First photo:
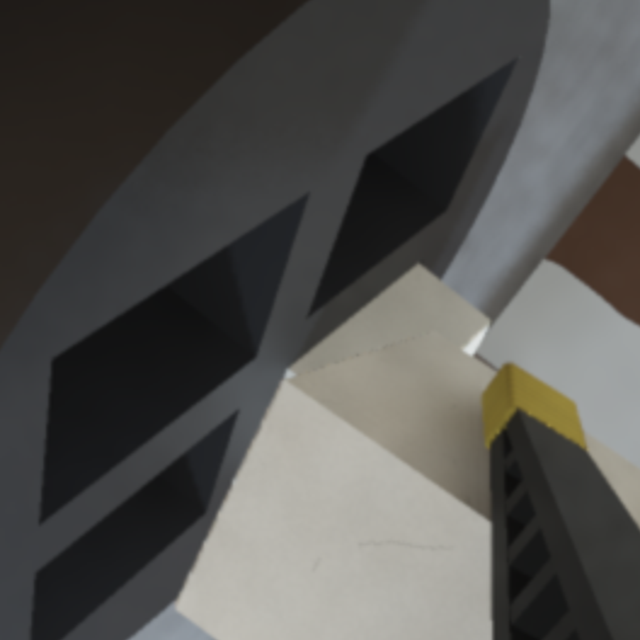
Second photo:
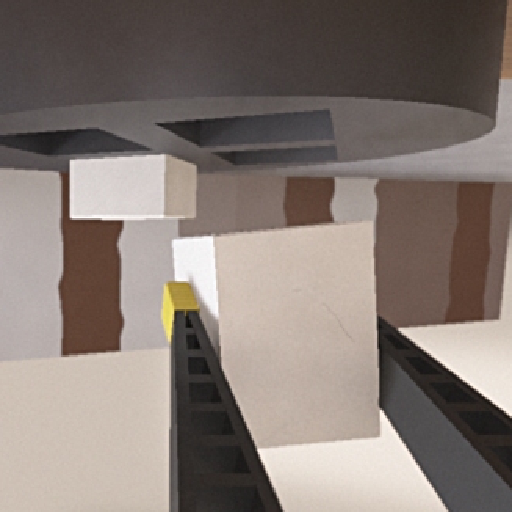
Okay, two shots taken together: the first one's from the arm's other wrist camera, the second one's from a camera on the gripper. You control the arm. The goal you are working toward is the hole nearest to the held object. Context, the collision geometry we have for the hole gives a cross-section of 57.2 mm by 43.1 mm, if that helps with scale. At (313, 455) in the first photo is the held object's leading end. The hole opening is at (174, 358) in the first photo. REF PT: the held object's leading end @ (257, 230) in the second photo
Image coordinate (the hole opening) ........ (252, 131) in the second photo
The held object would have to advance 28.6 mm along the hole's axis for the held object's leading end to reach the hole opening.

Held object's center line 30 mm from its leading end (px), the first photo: (463, 560)
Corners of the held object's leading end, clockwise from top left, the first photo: (281, 380), (428, 332), (335, 505), (176, 602)
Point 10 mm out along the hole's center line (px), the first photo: (221, 395)
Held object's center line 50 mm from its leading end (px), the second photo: (267, 393)
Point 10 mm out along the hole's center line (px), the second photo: (251, 167)
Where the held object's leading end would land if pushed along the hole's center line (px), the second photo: (261, 131)
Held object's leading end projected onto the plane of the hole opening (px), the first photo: (179, 346)

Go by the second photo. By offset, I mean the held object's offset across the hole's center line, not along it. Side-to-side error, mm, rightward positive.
2.5 mm

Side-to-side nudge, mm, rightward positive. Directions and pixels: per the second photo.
-2.5 mm

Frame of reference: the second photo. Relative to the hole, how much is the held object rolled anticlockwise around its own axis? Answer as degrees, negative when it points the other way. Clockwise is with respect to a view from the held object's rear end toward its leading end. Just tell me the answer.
-25.4

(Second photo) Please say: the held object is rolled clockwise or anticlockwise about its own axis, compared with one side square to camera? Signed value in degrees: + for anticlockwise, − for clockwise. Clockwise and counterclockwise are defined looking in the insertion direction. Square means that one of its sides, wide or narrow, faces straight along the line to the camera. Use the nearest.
-18.0
